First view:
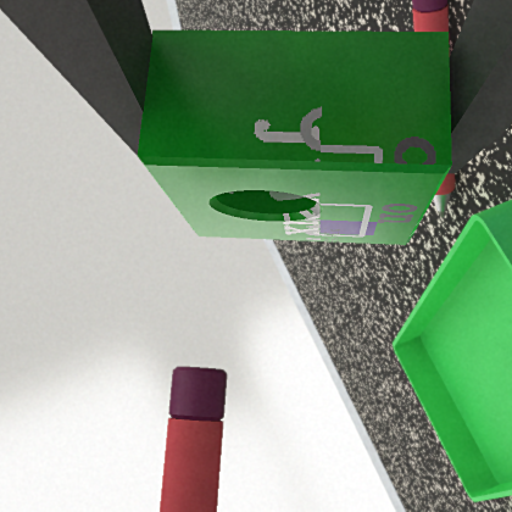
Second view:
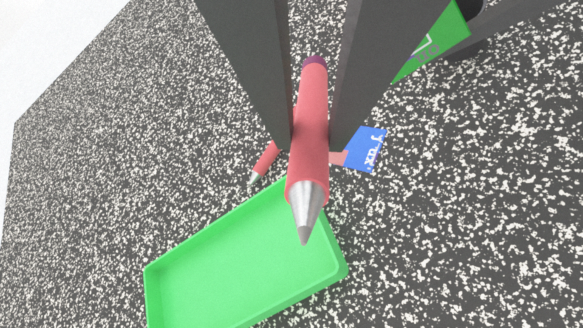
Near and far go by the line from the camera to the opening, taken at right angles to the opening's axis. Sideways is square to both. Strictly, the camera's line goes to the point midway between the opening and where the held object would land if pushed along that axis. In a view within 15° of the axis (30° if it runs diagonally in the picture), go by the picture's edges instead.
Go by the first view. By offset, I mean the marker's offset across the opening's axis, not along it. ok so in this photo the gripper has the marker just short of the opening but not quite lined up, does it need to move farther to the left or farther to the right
farther to the right

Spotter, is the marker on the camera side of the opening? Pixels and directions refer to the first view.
No

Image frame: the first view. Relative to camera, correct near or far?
Near
